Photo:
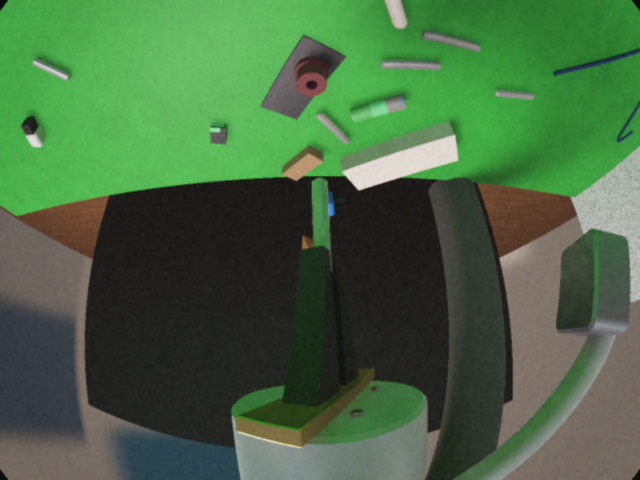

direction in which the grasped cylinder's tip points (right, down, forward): [-0.04, -0.94, 0.35]
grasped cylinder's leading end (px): (319, 180)
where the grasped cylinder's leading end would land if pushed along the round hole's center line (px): (314, 90)
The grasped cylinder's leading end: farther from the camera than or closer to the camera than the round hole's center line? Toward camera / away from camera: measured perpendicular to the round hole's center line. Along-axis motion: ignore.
farther
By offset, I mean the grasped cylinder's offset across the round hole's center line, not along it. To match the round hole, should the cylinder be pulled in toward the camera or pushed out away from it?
Pulled in
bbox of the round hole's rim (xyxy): [305, 80, 317, 89]
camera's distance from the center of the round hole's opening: 18.9 cm
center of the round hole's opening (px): (311, 85)
